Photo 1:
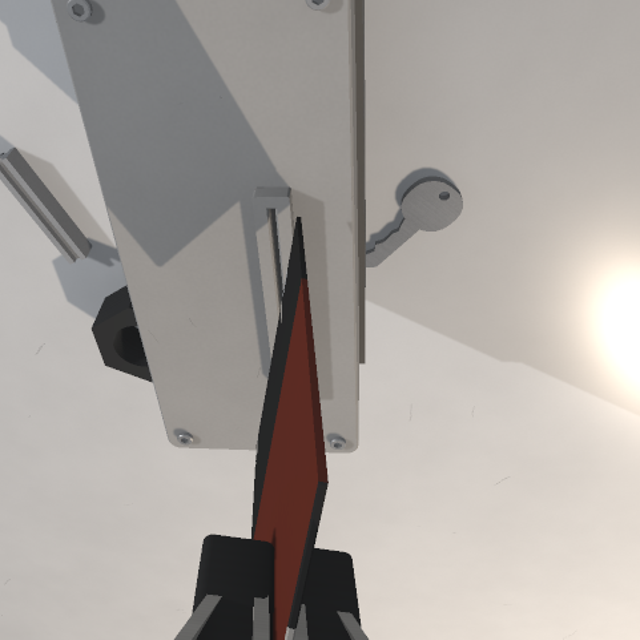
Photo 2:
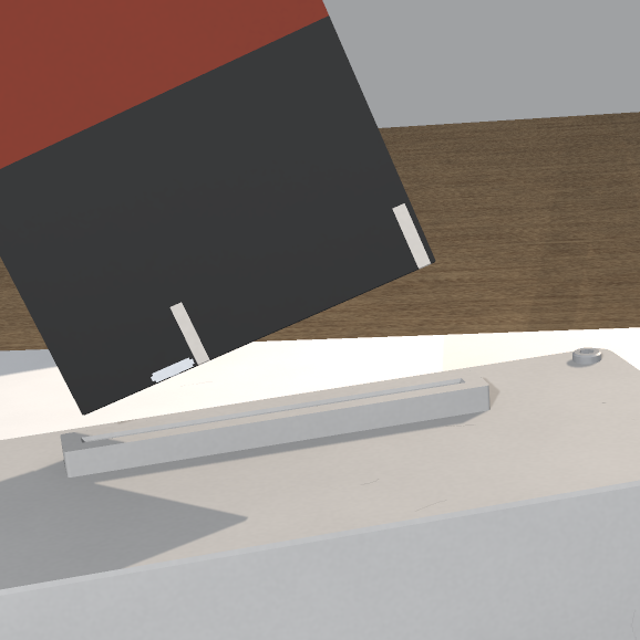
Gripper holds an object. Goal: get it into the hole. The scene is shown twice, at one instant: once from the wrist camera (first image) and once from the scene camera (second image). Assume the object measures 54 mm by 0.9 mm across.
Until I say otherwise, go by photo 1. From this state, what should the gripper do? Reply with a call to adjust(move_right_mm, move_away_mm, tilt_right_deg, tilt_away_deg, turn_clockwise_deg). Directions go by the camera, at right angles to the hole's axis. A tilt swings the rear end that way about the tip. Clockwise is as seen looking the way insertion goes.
adjust(0.1, 1.8, -3, 19, -13)
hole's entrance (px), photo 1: [281, 310]
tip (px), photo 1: [277, 336]
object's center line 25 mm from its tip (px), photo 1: [276, 396]
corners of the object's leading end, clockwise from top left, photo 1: [295, 222], [299, 223], [261, 439], [257, 438]
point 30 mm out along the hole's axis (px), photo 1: [267, 413]
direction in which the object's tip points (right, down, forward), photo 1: [0.00, -0.32, 0.95]
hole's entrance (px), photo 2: [276, 409]
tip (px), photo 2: [256, 339]
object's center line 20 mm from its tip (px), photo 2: [194, 209]
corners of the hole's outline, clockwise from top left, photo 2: [91, 437], [452, 380], [455, 383], [92, 440]
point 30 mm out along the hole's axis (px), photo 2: [255, 200]
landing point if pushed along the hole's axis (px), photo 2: [264, 411]
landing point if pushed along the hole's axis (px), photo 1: [282, 304]
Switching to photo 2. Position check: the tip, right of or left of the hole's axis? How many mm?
1.8 mm left
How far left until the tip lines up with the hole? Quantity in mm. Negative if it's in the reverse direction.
-1.8
